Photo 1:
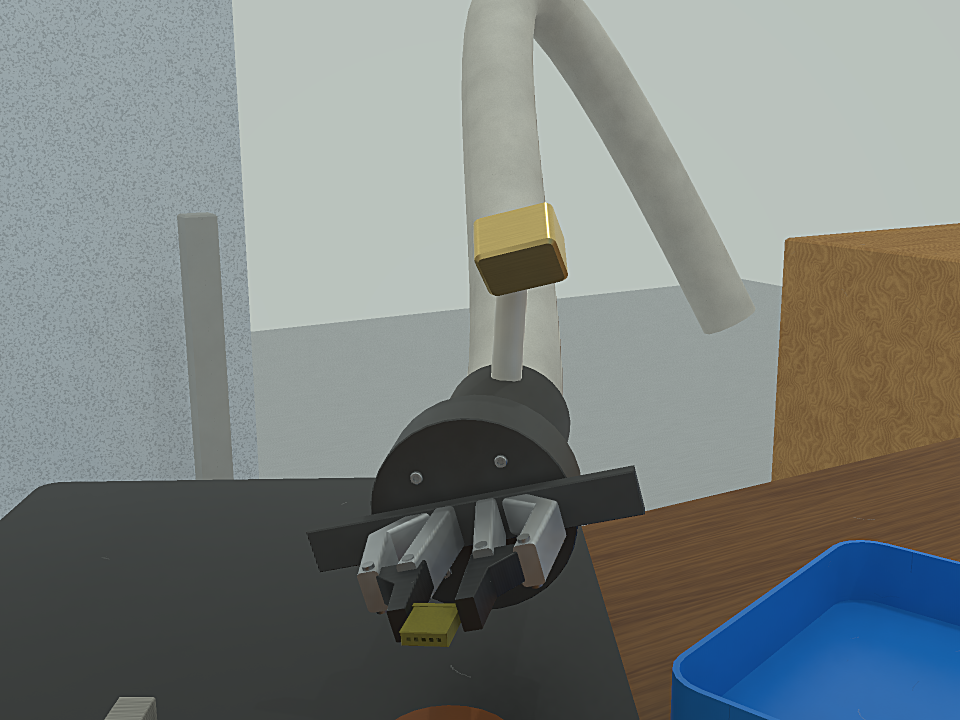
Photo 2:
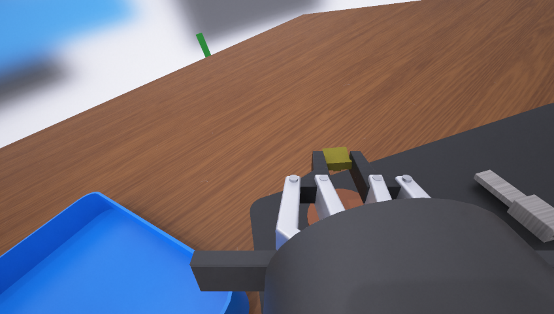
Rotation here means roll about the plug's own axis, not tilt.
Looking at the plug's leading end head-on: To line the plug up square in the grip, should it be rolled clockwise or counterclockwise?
counterclockwise

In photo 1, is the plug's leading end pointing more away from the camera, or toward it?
toward
